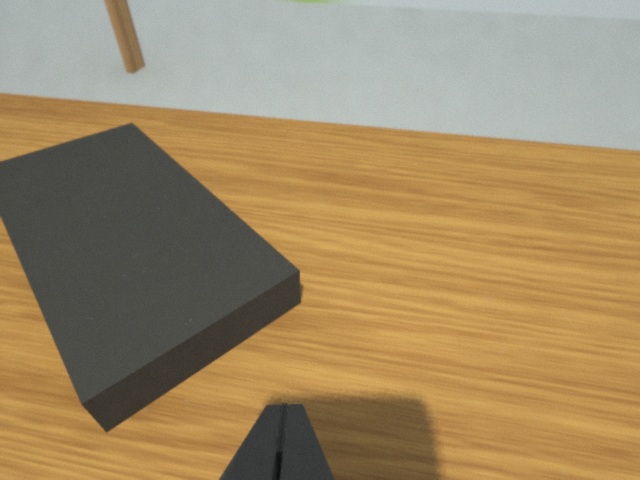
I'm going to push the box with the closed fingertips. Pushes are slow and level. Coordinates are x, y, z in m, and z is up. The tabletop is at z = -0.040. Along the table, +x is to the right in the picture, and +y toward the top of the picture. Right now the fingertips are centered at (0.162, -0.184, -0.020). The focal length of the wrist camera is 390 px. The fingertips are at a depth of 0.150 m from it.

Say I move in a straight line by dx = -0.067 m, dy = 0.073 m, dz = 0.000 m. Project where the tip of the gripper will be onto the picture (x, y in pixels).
(165, 277)

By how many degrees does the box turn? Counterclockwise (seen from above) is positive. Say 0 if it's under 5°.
0

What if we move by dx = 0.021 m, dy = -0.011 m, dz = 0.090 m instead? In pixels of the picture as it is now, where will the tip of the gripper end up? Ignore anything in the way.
(358, 288)
